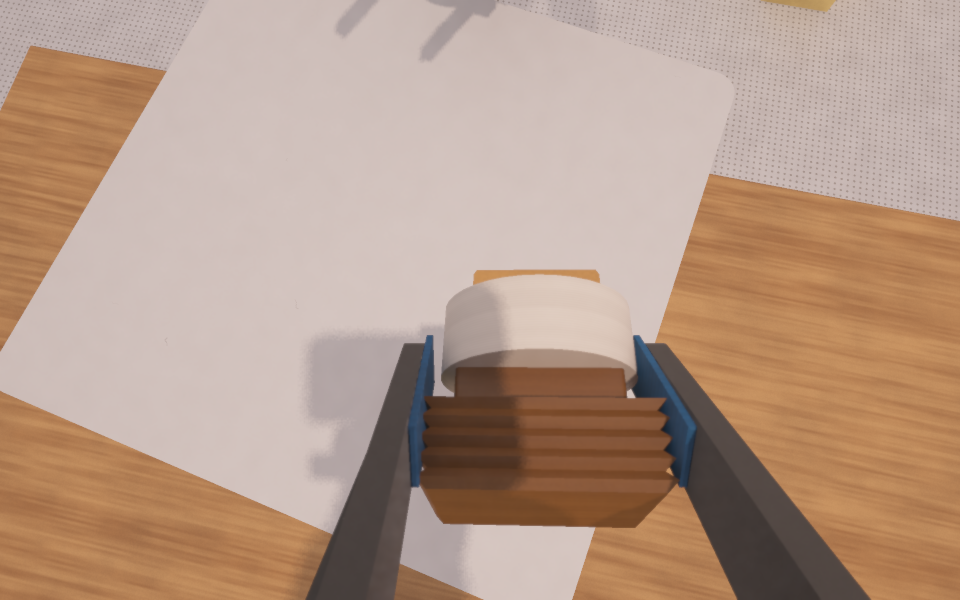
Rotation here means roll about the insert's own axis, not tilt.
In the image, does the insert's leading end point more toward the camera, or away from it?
away

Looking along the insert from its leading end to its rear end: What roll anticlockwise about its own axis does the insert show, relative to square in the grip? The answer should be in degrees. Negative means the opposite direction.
-2.8

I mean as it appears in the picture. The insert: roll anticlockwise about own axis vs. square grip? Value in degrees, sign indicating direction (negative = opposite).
2.8
